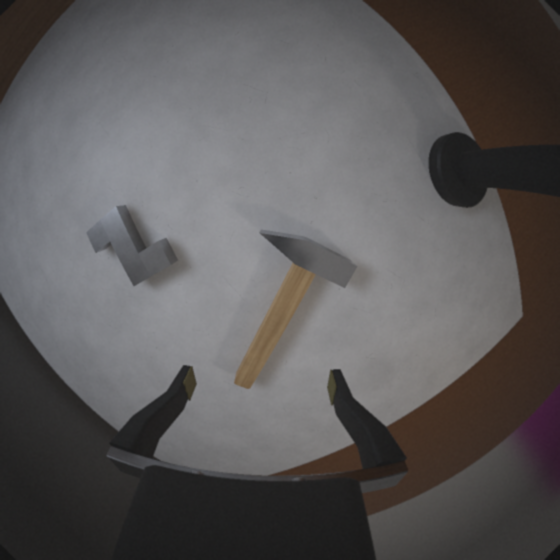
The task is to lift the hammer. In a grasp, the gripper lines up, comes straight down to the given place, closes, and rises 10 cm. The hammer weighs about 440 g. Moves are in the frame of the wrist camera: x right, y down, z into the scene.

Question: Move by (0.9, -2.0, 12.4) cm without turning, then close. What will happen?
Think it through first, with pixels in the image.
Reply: Open fingertips: (241, 314) and (314, 314)
Their height above the table: 1.6 cm
Way in: clear.
The fingers overlap it by 0.3 cm from their tips.
Width at the pads: 3.2 cm
Once gripped, the pads press on it about 10° from head-on.
Weight: about 440 g
Center of mass: (309, 265), 6.0 cm horizontally from the middle of where it's gripped
That's more twist than the pads can resist.
Answer: It swings in the fingers, since they grip too far from its center of mass.

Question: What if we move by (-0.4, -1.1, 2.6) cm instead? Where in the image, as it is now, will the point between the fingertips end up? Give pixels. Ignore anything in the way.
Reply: (256, 348)

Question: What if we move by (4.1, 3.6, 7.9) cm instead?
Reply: (312, 379)

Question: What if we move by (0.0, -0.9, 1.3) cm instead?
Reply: (261, 357)

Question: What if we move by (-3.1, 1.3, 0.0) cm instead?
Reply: (209, 395)
